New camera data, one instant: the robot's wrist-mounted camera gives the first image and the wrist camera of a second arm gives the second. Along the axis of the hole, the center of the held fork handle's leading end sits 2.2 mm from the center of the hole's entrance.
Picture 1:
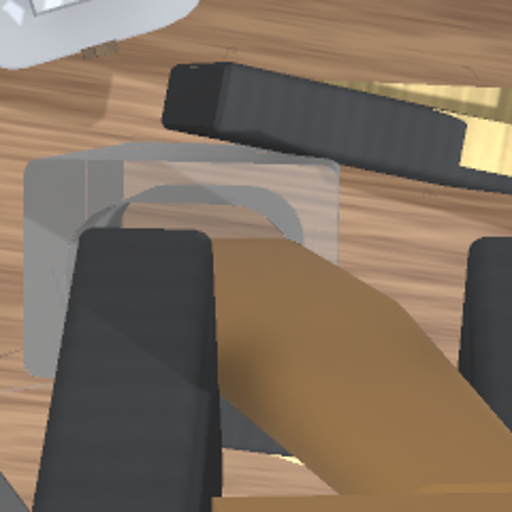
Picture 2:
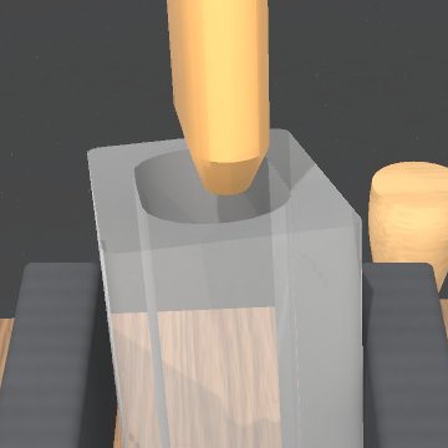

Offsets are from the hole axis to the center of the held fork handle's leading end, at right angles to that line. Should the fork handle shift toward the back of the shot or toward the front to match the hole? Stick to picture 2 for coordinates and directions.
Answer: Toward the back
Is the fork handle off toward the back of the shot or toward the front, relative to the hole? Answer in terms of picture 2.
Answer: Toward the front
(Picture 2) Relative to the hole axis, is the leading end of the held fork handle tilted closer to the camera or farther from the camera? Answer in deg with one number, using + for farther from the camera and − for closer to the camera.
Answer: 9
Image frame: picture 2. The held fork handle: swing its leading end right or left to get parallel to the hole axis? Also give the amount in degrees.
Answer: 1° right
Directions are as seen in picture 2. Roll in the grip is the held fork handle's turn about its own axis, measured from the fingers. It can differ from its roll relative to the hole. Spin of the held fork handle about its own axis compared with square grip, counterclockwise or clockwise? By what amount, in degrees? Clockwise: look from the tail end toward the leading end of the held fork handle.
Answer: 0°
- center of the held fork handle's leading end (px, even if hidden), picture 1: (227, 268)
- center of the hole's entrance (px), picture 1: (180, 271)
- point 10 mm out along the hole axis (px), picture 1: (168, 283)
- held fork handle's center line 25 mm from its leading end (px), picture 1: (262, 302)
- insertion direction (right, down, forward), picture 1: [-0.03, -0.11, 0.99]
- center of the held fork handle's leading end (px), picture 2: (221, 170)
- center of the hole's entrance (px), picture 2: (208, 181)
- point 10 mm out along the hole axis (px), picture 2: (199, 57)
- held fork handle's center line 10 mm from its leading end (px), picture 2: (216, 43)
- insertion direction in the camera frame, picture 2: [0.06, 0.91, 0.42]
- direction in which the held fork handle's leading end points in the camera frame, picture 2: [0.03, 0.83, 0.56]
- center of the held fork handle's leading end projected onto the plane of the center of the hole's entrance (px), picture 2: (223, 197)
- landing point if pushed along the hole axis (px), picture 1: (229, 266)
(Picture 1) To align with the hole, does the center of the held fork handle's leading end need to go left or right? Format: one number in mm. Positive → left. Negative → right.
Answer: 4.2
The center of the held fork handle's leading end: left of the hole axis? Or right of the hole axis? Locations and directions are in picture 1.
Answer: right
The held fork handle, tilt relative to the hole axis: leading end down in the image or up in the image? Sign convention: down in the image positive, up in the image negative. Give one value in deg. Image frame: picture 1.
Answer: 0
